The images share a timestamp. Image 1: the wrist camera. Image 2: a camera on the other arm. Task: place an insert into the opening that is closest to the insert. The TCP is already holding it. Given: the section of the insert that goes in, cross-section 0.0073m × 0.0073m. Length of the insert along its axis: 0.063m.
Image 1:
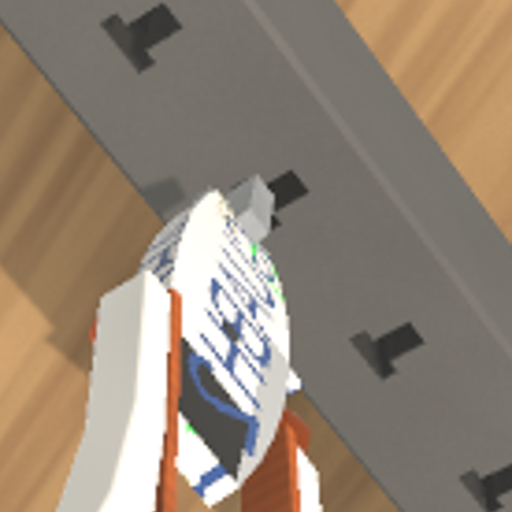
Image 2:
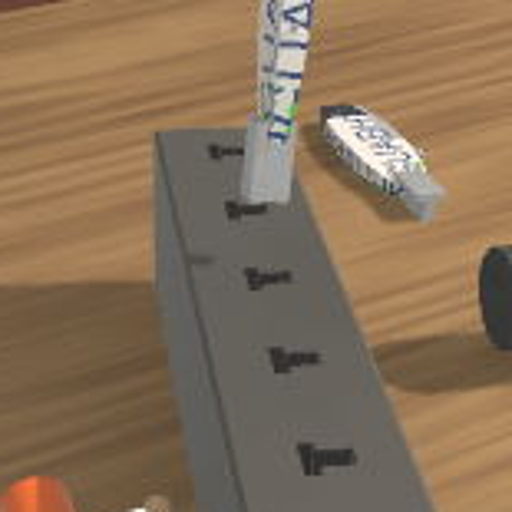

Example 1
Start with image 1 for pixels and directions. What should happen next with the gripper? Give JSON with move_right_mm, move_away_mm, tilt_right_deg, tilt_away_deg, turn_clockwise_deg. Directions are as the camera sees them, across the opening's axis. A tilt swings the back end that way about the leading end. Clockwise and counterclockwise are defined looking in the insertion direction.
{"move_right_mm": 4.0, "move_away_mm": 6.0, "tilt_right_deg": 3, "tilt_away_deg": 15, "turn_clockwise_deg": 4}
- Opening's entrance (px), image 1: (273, 196)
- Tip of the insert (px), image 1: (240, 202)
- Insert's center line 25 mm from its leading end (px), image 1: (223, 277)
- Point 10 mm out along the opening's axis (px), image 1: (273, 241)
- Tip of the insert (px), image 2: (265, 199)
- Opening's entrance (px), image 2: (269, 277)
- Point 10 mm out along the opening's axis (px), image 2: (270, 225)
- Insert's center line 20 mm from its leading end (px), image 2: (277, 83)
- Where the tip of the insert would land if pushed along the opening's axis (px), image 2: (264, 258)
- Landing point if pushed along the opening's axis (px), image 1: (242, 152)

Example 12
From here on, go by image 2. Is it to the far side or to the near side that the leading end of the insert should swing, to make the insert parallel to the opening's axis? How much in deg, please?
15 degrees to the far side

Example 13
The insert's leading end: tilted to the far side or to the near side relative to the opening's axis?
Near side

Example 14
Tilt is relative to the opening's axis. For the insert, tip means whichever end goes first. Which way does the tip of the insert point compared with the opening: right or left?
Left
